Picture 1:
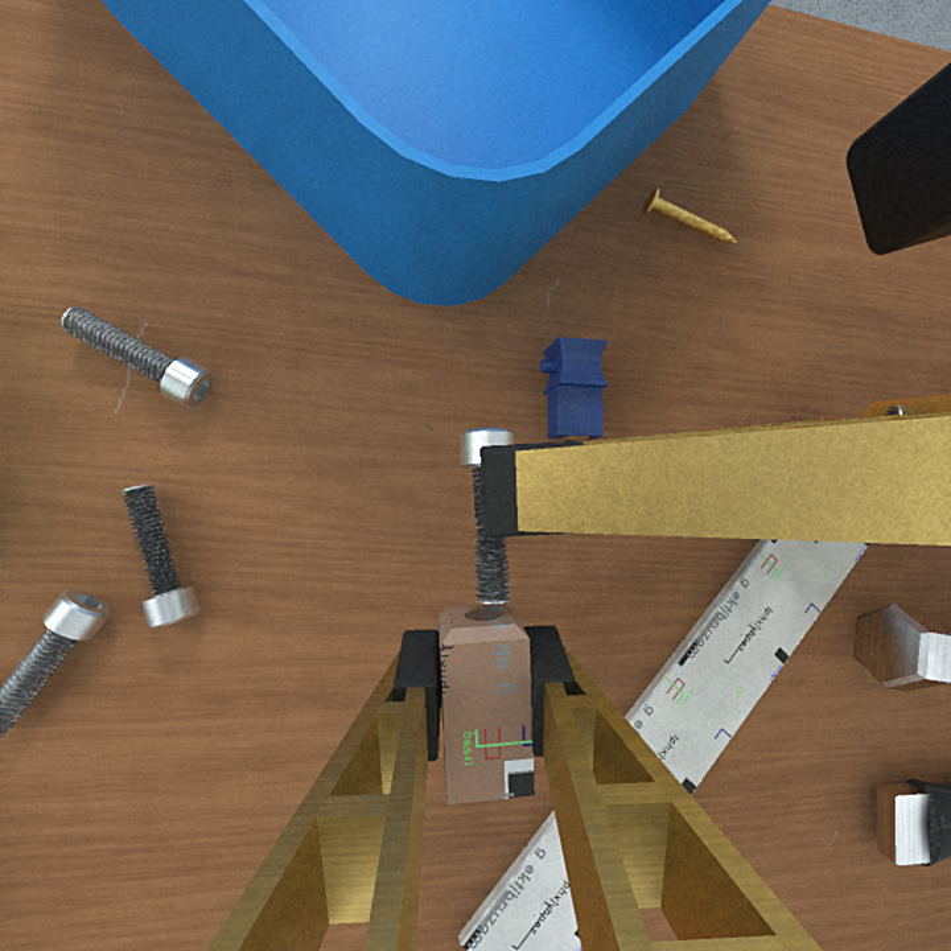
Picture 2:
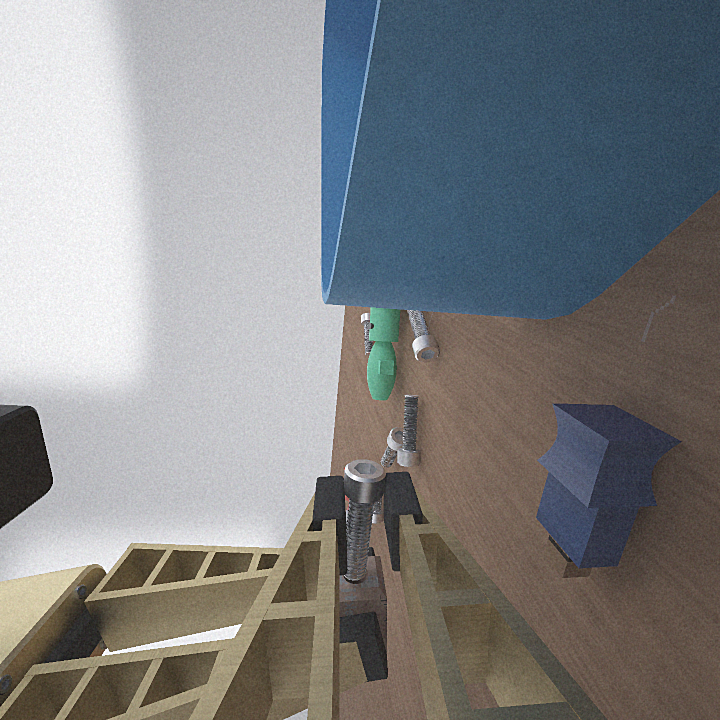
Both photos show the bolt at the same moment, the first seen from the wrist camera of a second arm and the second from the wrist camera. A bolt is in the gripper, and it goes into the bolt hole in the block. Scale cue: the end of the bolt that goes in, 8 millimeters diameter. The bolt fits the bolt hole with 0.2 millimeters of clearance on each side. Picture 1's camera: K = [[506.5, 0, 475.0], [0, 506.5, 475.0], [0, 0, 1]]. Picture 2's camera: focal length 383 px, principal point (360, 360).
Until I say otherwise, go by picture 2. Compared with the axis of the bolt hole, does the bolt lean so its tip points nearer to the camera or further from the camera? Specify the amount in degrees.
further, 1°
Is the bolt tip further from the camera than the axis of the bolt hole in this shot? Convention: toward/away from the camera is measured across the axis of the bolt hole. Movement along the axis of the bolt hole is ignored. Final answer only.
no
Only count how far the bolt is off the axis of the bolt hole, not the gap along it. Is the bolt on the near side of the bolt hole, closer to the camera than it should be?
Yes
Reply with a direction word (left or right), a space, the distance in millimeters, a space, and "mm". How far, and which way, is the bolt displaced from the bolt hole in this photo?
left 0.7 mm
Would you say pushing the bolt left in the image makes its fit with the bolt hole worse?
Yes
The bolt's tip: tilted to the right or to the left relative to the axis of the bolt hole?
left
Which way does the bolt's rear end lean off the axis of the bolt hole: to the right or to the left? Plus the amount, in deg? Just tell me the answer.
right, 6°
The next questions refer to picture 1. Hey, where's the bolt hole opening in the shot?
(483, 614)
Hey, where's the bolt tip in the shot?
(493, 601)
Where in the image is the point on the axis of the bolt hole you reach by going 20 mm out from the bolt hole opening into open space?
(479, 524)
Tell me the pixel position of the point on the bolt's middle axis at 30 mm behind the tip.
(488, 464)
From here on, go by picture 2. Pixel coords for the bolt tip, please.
(353, 571)
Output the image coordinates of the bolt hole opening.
(355, 573)
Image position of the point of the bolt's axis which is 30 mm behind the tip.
(363, 490)
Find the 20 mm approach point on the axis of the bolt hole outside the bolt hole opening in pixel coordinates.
(354, 521)
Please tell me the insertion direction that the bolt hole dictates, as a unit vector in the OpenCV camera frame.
[0.01, 0.97, 0.25]
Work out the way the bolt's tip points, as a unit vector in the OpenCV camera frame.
[-0.10, 0.96, 0.25]
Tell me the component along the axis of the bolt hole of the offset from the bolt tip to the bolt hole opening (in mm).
3.1 mm
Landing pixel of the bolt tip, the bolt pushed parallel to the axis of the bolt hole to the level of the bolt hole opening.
(353, 579)
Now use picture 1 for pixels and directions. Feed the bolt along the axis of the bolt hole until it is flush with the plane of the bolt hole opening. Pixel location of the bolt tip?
(493, 615)
